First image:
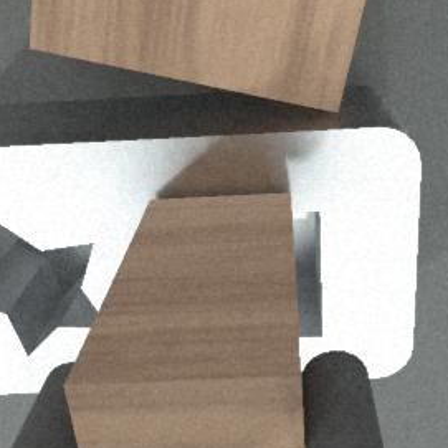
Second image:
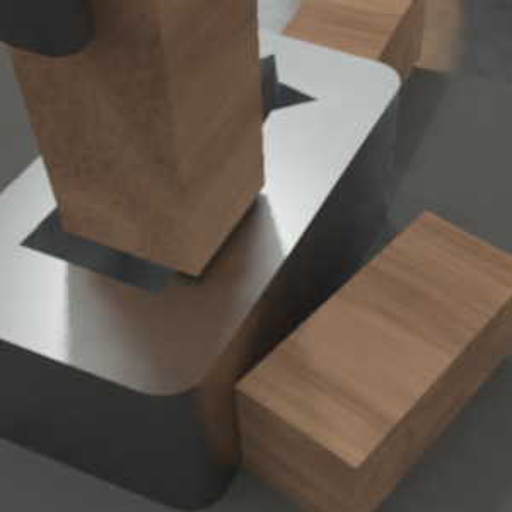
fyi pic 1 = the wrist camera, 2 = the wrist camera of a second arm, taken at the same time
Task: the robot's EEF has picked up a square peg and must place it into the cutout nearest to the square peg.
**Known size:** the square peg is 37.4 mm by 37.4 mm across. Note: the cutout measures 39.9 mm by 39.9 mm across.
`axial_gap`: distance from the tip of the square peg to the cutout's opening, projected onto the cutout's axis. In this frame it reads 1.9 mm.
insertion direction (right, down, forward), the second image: [-0.04, 0.58, 0.81]
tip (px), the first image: (226, 260)
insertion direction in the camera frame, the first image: [0.00, -0.46, 0.89]
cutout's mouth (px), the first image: (251, 280)
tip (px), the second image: (168, 207)
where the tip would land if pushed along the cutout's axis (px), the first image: (226, 257)
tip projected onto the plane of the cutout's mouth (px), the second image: (169, 212)
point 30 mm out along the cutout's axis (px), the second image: (108, 118)
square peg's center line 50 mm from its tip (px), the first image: (211, 360)
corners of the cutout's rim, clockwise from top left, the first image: (173, 218), (320, 211), (323, 337), (189, 343)
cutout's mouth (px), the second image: (130, 219)
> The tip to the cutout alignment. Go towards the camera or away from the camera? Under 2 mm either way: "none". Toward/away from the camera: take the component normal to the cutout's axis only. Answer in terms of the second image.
none
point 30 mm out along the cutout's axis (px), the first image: (247, 335)
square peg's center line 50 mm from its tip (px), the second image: (136, 19)
